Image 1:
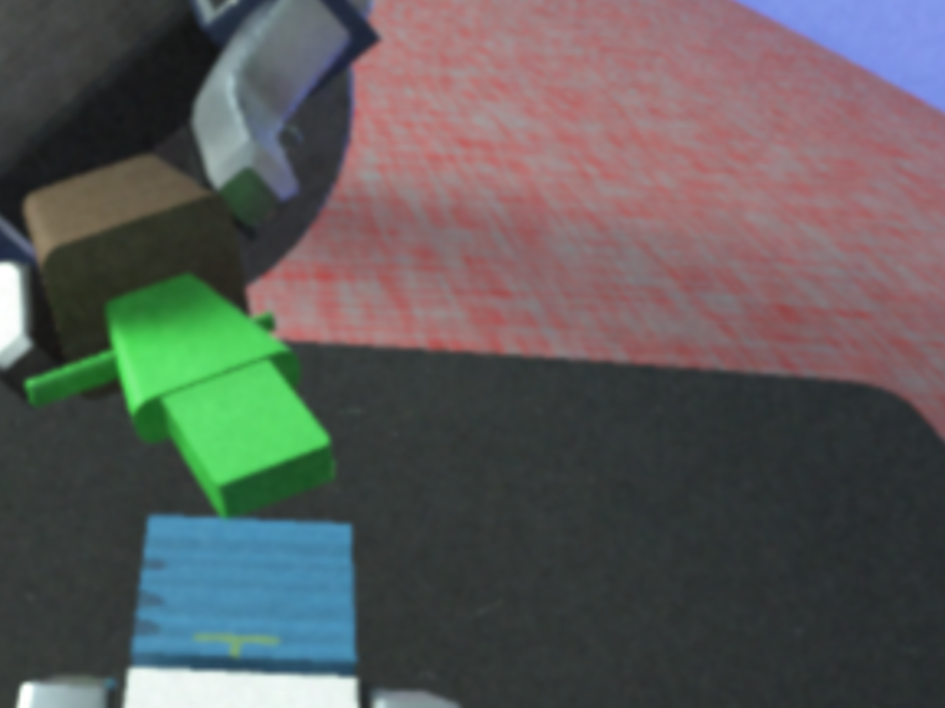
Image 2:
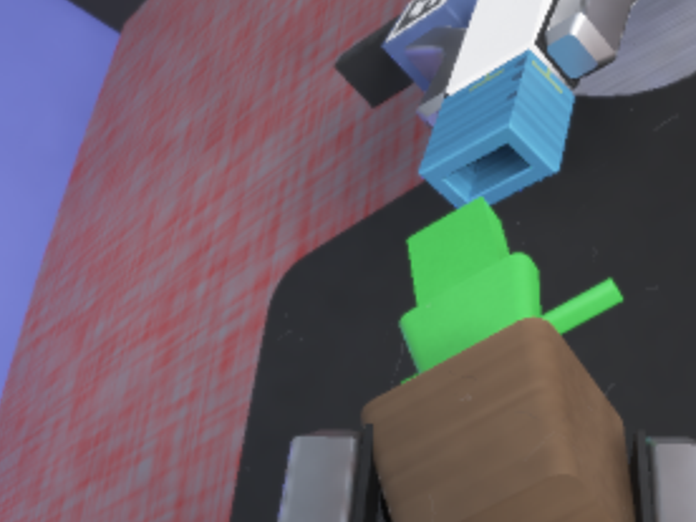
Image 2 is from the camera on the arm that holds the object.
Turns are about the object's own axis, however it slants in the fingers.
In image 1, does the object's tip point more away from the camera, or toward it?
toward
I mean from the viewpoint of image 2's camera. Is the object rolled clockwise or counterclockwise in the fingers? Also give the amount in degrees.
counterclockwise, 30°
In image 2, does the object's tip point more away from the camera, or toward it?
away
